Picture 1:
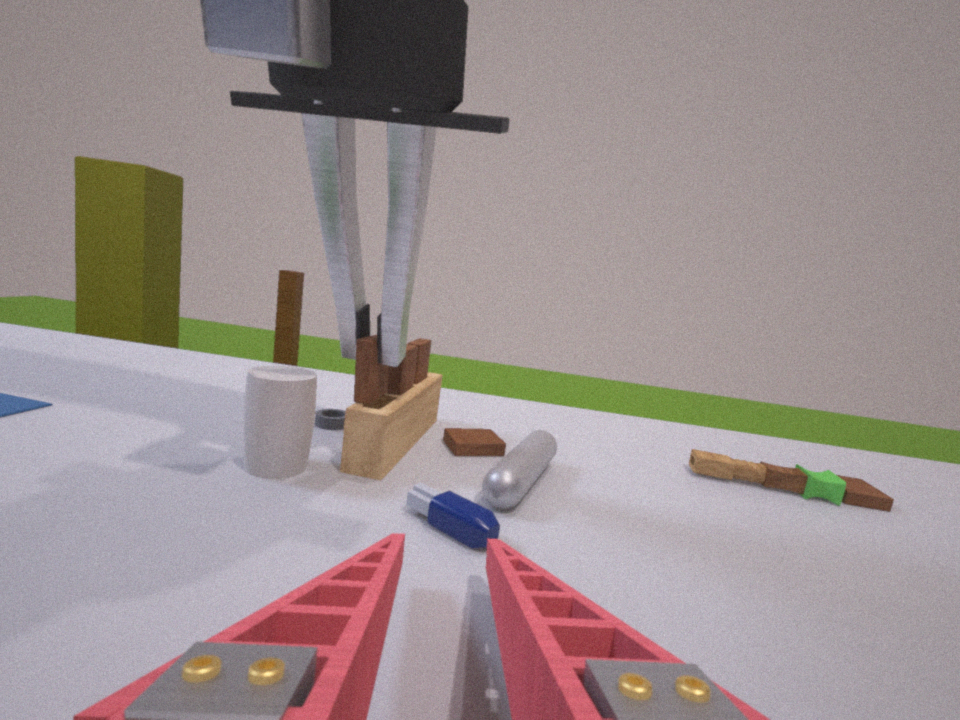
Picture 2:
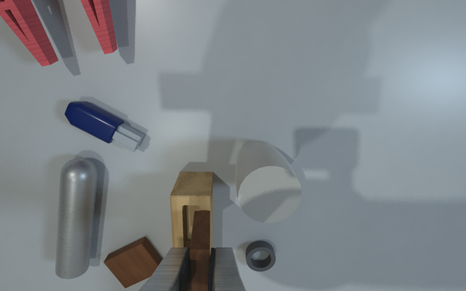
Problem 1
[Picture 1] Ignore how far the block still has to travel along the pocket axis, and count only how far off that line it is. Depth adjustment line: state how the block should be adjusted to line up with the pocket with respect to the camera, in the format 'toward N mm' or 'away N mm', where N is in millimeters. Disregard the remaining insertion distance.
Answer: toward 4.0 mm
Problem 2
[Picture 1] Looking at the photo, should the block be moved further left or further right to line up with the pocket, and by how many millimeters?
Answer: Further right, 5.2 mm
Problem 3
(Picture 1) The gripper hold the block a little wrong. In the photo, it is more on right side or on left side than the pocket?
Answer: Left side
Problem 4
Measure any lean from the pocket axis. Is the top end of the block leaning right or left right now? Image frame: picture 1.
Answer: Left
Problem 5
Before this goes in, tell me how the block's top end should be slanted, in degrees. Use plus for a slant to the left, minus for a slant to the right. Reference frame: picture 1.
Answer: -3°
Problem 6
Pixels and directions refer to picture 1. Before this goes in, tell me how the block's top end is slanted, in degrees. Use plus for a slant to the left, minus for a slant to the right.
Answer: +3°
